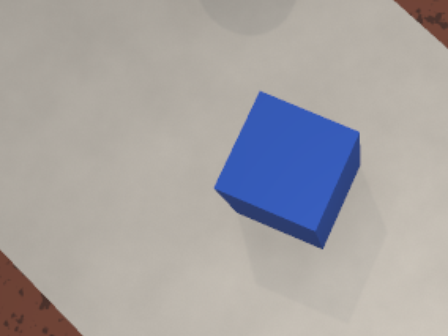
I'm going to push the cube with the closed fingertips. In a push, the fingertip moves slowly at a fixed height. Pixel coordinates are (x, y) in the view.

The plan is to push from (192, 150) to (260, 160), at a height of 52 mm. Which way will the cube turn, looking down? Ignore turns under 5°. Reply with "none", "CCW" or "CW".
none
